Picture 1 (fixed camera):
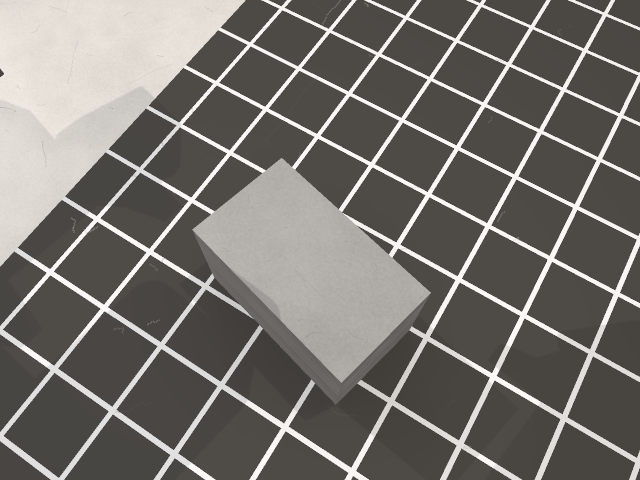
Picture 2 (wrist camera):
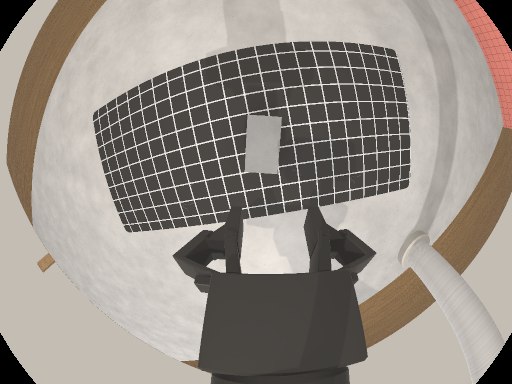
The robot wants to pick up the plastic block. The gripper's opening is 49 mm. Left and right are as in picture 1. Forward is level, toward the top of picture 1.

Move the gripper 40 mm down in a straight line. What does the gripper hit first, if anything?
Nothing
